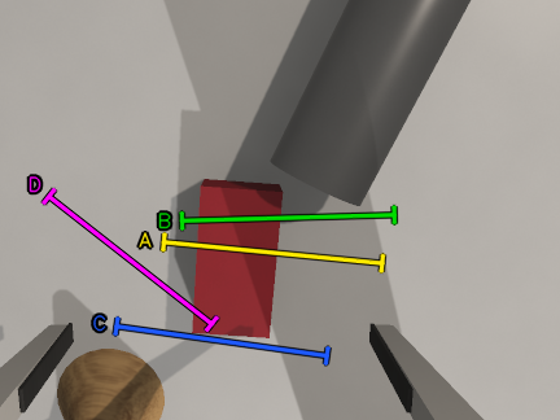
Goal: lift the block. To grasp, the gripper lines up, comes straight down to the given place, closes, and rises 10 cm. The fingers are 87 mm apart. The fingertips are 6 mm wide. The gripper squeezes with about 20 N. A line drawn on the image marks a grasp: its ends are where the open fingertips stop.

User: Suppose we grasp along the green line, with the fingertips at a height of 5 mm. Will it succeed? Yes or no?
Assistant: Yes
